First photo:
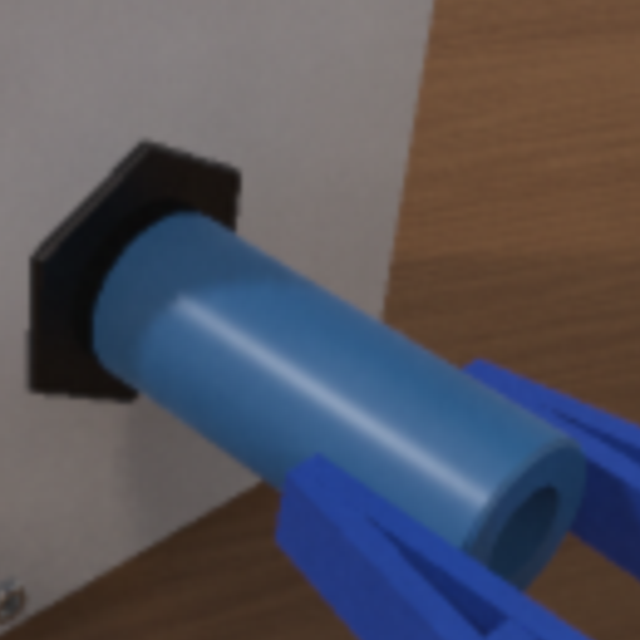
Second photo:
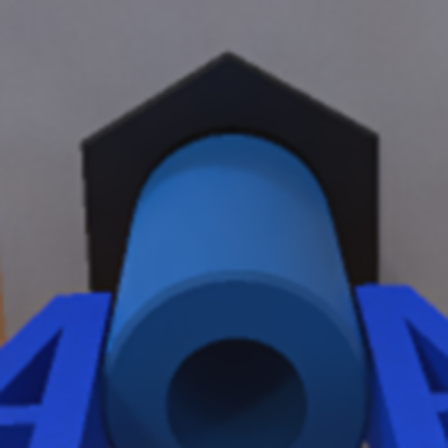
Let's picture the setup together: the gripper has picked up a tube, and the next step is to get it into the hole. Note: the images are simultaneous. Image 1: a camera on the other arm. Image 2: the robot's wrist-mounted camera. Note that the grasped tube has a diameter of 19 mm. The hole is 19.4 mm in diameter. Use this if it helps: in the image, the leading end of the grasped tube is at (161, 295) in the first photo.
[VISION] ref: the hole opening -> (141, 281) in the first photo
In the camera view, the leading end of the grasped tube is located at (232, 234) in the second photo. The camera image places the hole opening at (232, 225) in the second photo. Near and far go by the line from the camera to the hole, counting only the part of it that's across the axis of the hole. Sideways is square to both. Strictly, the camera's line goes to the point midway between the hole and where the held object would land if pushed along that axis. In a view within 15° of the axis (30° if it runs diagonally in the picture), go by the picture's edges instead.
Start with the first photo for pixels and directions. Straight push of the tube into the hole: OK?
Yes. It's lined up and straight, so guide it straight in.
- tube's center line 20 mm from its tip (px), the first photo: (300, 387)
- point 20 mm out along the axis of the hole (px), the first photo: (278, 371)
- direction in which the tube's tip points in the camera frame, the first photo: [-0.68, -0.45, 0.58]
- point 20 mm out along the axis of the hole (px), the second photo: (234, 282)
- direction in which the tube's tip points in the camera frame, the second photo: [-0.04, -0.33, 0.94]
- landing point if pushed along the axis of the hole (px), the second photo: (232, 226)
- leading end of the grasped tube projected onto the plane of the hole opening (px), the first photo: (141, 282)
